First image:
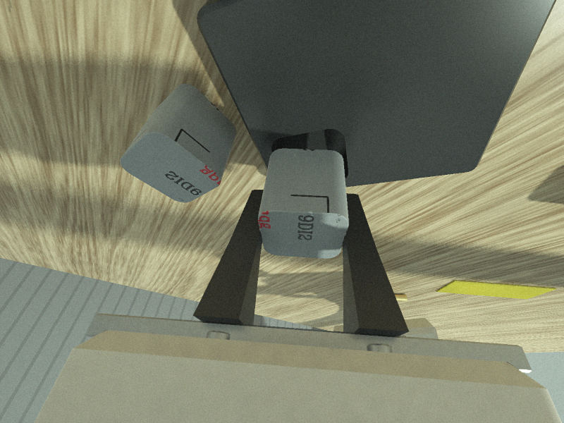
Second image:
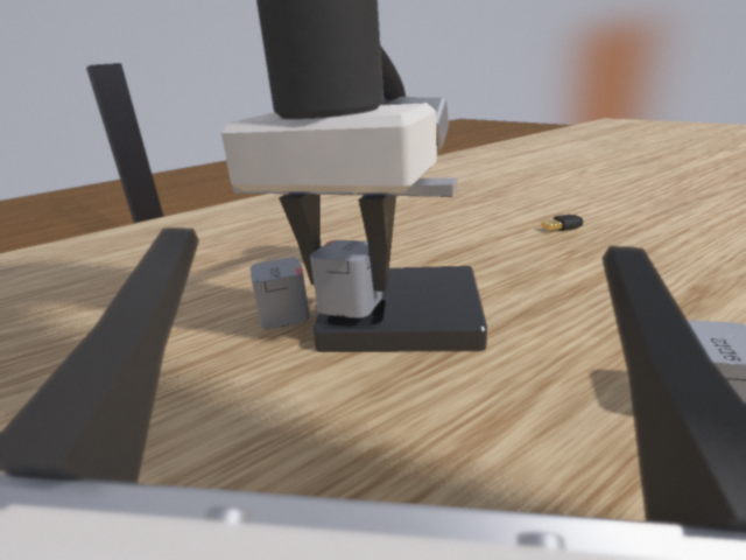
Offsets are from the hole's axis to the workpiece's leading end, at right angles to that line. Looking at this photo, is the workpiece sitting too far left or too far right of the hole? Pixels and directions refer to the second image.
It's sitting too far left.
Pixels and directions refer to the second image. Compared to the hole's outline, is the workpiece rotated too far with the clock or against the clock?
with
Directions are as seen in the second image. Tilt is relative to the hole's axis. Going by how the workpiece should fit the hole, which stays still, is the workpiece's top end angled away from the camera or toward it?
The top end is angled 2.1 degrees away from the camera.
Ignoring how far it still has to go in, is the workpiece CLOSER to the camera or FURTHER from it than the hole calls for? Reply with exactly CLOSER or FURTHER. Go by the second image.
CLOSER
